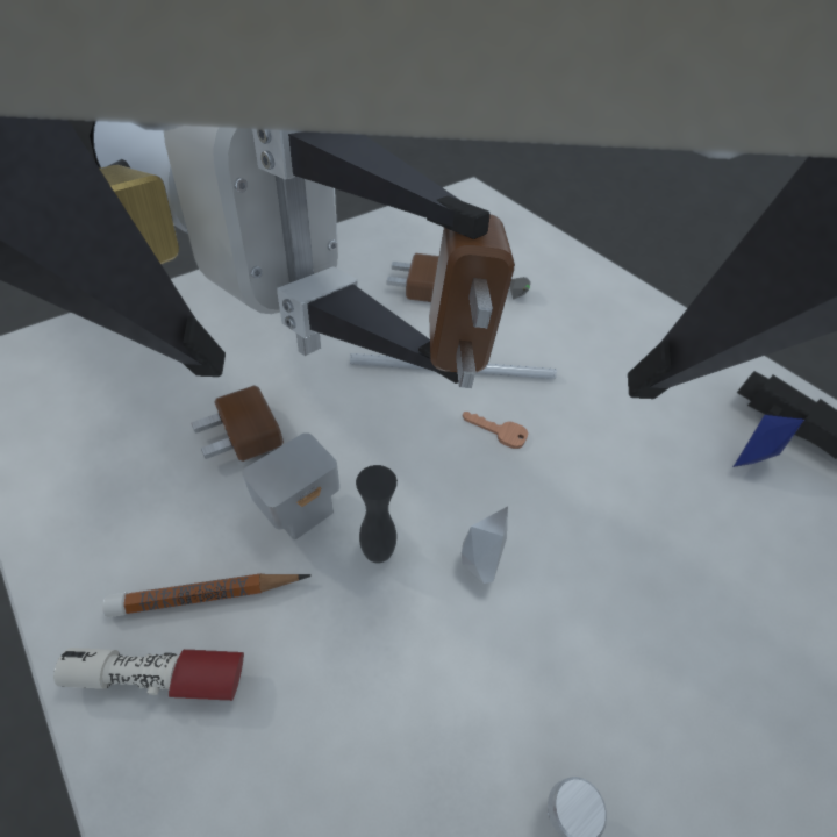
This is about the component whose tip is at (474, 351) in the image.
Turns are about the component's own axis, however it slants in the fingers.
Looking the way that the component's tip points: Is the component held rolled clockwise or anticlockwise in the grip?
Anticlockwise

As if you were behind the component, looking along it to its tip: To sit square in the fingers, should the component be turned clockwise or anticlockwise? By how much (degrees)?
Clockwise, 5°

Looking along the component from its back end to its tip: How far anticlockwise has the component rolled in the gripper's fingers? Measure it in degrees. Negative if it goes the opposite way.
5
